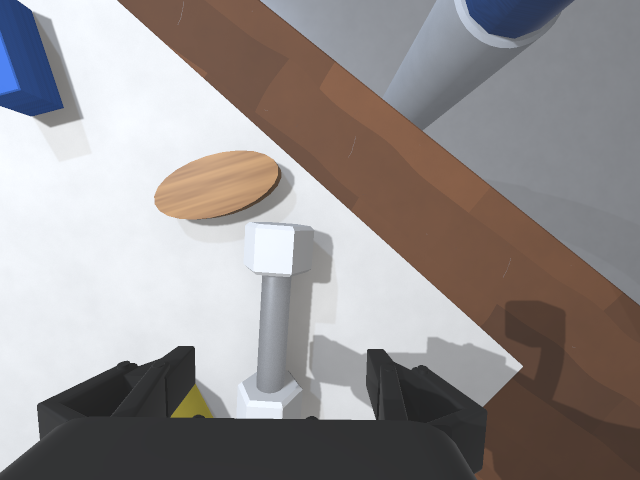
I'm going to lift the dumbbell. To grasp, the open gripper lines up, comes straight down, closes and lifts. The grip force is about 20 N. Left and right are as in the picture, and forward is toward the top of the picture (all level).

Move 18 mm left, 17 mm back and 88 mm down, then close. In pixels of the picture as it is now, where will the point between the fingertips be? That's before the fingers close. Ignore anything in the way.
[274, 325]

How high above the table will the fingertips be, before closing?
21 mm

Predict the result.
It's held firmly, and lifts cleanly.
